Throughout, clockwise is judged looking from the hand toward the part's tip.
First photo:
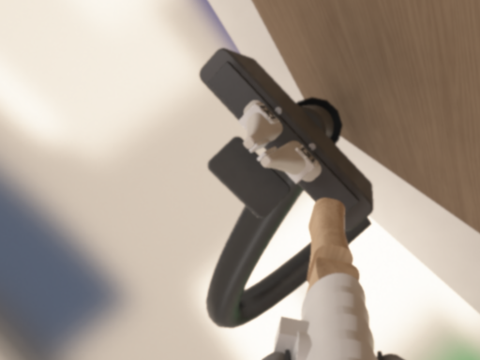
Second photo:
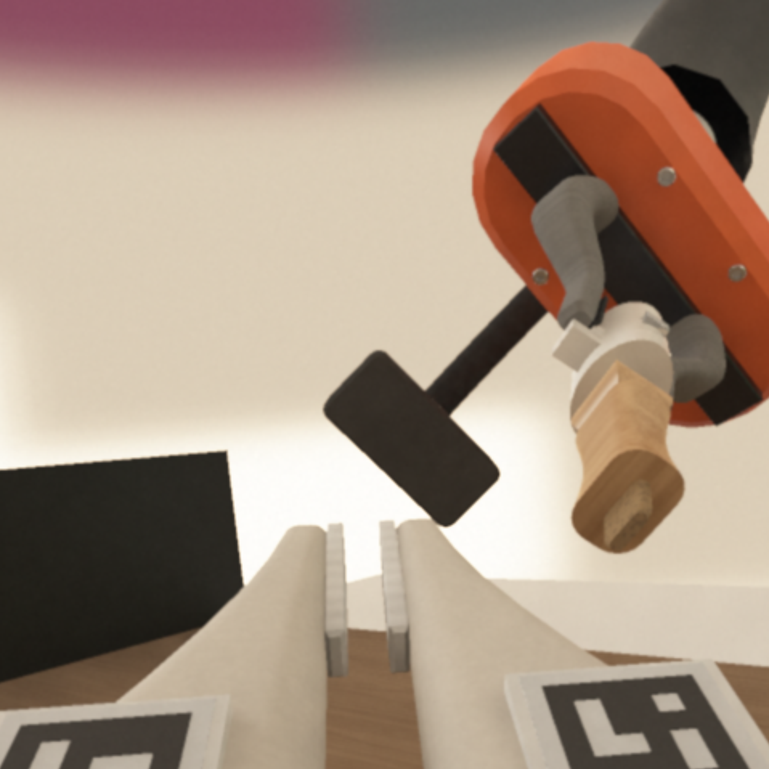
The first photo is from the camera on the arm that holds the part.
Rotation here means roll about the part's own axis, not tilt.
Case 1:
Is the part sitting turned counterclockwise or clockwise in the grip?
clockwise
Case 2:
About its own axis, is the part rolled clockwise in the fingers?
yes
